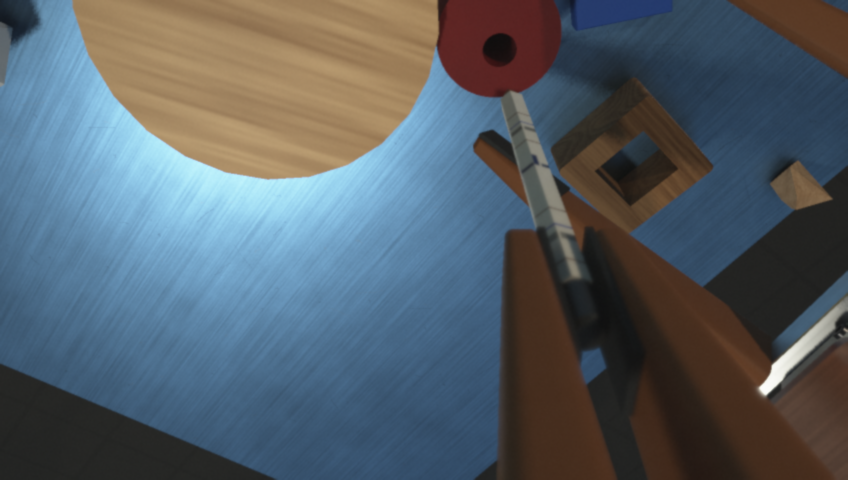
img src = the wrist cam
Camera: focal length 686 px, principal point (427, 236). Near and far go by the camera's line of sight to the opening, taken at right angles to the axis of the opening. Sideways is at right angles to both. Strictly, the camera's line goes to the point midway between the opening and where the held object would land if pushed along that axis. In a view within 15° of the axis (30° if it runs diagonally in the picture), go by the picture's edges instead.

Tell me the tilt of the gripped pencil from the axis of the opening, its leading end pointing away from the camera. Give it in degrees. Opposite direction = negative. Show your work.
If it were straight, the gripped pencil would be seen about 23° from end-on
It's seen about 19° from end-on
Its back end leans 23 - 19 = 4° nearer to the camera, so its leading end points further from the camera
Answer: 4
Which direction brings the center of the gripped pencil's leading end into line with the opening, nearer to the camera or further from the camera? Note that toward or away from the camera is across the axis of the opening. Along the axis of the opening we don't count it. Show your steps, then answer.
Leading end at (507, 90), opening at (499, 50)
Gap along the axis ≈ 40.5 mm
Pushed straight in, it lands at (493, 47)
Its miss has a component of 4.7 px nearer to the camera
Scale that way ≈ 2.74 px/mm
Offset = 4.7 / 2.74 = 1.7 mm
Answer: further
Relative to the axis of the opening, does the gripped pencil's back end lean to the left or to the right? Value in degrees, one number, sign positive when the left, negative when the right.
0
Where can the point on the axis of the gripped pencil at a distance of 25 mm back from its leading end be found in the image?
(517, 119)
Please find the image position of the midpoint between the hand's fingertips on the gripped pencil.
(561, 254)
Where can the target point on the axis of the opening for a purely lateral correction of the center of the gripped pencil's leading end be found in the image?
(515, 92)
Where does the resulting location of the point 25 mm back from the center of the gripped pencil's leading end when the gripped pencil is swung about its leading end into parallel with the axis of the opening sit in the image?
(519, 123)
